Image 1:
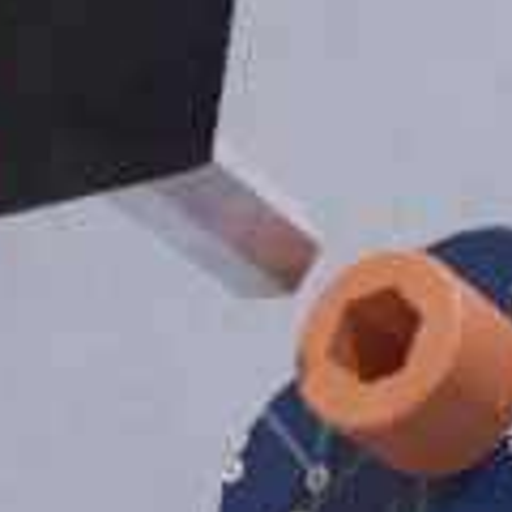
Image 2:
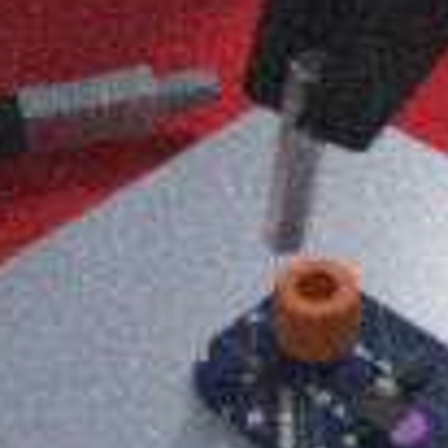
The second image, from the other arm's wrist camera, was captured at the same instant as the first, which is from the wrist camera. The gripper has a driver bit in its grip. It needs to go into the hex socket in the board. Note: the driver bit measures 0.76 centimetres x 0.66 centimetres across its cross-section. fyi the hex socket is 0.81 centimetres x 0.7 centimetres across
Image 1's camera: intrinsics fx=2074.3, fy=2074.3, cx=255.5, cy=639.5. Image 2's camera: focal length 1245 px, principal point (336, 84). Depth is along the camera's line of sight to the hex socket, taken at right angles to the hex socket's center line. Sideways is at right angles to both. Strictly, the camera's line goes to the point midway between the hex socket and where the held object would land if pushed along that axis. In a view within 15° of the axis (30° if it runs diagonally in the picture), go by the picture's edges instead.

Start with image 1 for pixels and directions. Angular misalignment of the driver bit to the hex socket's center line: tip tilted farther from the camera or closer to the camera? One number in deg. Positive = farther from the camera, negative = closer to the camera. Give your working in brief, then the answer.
If it were straight, the driver bit would be seen about 44° from end-on
It's seen about 35° from end-on
Its tail end leans 44 - 35 = 9° closer to the camera, so its tip points farther from the camera
Answer: 9
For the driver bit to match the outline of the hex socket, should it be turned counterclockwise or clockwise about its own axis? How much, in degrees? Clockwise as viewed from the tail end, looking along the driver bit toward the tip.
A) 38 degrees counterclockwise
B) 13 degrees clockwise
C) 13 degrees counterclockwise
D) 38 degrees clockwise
C
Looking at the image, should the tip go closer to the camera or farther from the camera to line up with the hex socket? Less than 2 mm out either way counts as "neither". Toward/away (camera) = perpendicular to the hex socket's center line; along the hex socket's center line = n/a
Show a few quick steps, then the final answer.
Image 1: tip at (276, 255), hex socket at (373, 336)
Image 2: tip at (284, 242), hex socket at (316, 286)
Let g be the gap along the axis, d the offset away from image 1's camera, and s the offset downward in image 1
s ≈ -0.6 mm
In image 1 it looks 8.8 mm out along the axis: 0.65 g + 0.76 d = 8.8
In image 2 it looks -5.2 mm across the axis (right is positive): -0.85 d - 0.53 s = -5.2
Solving: g = 5.9 mm, d = 6.5 mm
Answer: closer
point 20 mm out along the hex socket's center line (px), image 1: (205, 214)
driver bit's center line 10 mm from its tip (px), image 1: (207, 201)
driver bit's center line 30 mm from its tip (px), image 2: (309, 100)
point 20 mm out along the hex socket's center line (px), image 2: (316, 190)
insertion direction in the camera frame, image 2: [-0.01, 0.83, 0.56]
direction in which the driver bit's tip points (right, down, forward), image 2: [-0.15, 0.78, 0.61]
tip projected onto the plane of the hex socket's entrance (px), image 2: (284, 269)
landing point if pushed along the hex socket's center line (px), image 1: (323, 289)
